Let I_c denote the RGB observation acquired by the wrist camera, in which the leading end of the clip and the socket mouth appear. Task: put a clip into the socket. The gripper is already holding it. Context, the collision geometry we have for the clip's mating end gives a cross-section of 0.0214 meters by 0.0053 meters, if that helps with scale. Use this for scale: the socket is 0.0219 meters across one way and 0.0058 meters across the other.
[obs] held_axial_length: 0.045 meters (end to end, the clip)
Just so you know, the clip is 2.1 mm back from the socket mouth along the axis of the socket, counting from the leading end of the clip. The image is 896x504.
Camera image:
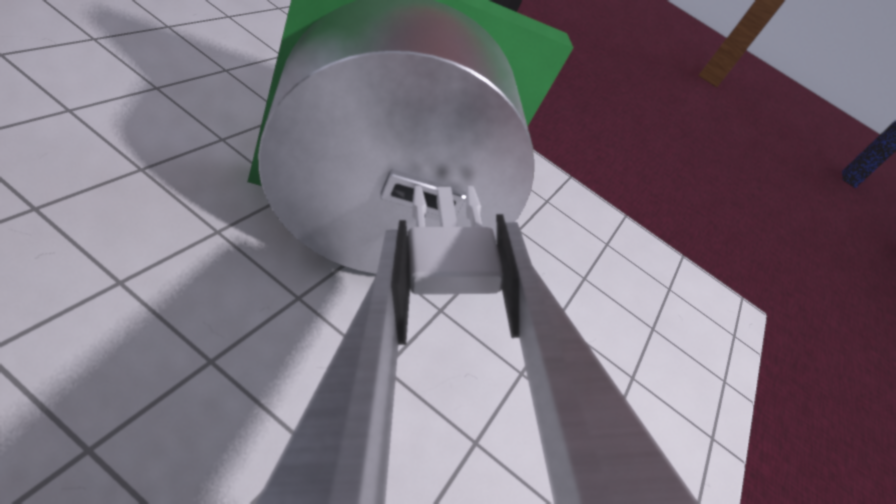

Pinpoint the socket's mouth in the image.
(423, 198)

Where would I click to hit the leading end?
(443, 192)

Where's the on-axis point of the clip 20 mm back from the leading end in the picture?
(449, 230)

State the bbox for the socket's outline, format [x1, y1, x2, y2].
[389, 182, 457, 213]

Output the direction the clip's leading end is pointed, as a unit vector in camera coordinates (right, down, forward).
[-0.09, -0.64, 0.76]

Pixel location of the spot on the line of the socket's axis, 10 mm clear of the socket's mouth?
(424, 218)

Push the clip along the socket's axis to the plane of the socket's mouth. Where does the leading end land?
(443, 188)

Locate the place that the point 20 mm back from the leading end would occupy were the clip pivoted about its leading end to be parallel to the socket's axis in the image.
(446, 233)

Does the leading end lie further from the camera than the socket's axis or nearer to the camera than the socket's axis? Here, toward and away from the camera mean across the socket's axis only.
nearer

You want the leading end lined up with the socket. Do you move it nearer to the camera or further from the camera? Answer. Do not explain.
further

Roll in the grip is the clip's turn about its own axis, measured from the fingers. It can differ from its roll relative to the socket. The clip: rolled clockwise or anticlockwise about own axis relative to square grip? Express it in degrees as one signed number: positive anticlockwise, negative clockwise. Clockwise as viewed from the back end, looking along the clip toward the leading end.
-7

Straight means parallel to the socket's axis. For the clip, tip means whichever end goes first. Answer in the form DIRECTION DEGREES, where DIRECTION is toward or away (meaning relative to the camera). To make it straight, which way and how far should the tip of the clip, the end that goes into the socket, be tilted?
toward 4

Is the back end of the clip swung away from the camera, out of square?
No

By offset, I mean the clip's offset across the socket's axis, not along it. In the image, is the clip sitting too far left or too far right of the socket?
Right

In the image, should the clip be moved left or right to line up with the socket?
Left

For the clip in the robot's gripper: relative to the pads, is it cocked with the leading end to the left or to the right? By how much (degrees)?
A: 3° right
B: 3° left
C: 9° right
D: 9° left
B

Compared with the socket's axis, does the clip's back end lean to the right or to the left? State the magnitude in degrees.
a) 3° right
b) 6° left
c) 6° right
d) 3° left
a

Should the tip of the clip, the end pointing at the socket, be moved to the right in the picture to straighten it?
Yes

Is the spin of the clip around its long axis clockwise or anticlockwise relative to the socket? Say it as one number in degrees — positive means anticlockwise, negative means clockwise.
19

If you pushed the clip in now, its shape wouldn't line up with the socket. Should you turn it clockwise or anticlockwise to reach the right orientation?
Turn it clockwise.
